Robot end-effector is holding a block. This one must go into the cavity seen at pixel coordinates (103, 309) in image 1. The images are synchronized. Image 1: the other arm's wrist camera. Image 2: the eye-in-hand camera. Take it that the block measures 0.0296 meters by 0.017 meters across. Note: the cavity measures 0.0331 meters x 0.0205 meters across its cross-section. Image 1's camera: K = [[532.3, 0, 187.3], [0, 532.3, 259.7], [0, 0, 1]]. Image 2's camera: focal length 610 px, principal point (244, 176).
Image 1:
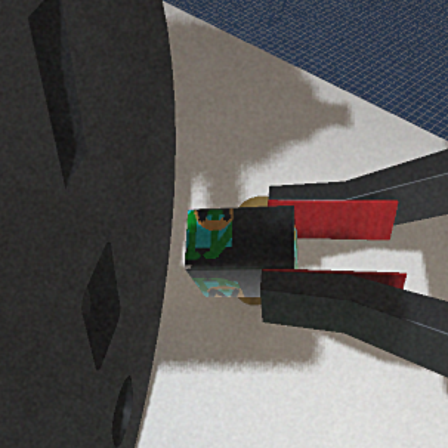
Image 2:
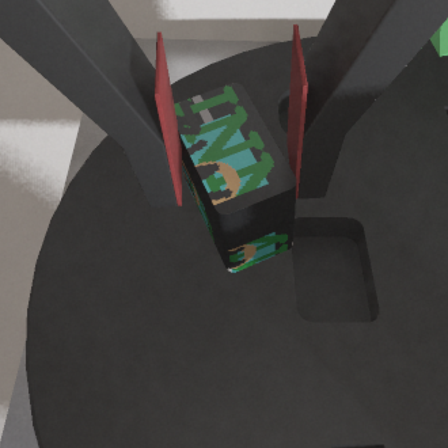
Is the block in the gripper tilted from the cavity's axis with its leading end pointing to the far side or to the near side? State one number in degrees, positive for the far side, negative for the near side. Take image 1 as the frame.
6
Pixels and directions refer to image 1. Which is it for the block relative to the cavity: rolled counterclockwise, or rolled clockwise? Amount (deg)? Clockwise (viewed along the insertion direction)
counterclockwise, 23 degrees
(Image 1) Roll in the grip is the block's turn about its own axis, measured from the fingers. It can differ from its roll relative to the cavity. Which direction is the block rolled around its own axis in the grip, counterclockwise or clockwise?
counterclockwise
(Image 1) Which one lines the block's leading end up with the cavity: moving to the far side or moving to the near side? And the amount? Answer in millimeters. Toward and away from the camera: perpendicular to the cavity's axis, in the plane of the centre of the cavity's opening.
near side, 17.5 mm
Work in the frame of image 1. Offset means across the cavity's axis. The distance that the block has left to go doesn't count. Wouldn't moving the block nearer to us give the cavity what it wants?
Yes
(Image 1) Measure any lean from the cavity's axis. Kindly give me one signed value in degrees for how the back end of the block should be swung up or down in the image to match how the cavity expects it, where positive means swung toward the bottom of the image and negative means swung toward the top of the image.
+11°
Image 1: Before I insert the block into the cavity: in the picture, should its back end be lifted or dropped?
Dropped
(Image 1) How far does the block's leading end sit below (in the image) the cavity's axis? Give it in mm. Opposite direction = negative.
-18.7
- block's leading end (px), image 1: (197, 255)
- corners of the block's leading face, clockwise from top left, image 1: (188, 206), (208, 245), (206, 298), (184, 268)
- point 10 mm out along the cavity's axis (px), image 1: (141, 316)
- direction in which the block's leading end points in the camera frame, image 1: [-0.97, 0.02, 0.23]
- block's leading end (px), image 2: (237, 209)
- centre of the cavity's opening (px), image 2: (332, 266)
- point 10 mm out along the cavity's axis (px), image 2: (338, 242)
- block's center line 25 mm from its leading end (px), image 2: (231, 150)
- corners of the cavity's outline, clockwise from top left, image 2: (288, 216), (361, 217), (382, 322), (298, 322)
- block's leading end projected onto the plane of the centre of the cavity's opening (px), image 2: (235, 256)
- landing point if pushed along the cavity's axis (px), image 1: (133, 244)
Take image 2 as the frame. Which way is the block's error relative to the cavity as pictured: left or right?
Left
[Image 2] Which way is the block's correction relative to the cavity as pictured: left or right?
Right
